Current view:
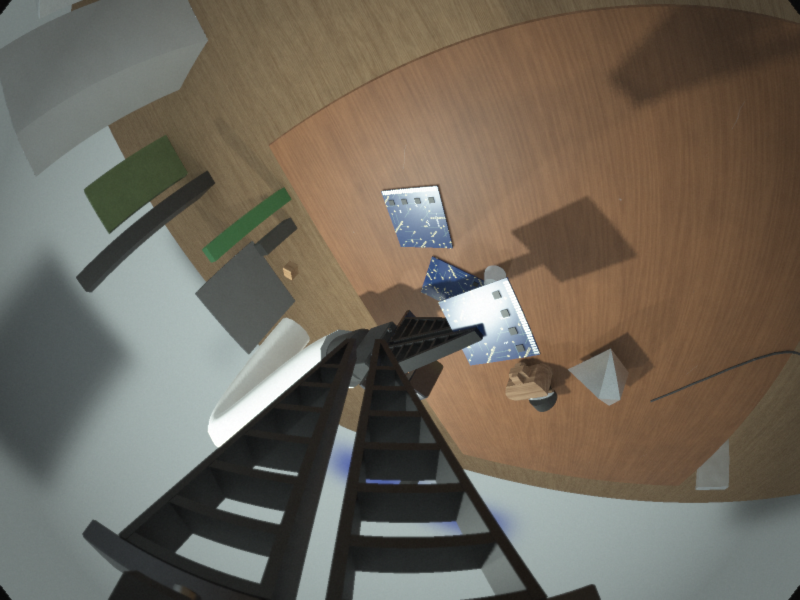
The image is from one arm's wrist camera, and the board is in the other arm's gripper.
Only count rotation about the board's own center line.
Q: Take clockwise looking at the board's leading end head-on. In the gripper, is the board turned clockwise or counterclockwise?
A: Clockwise
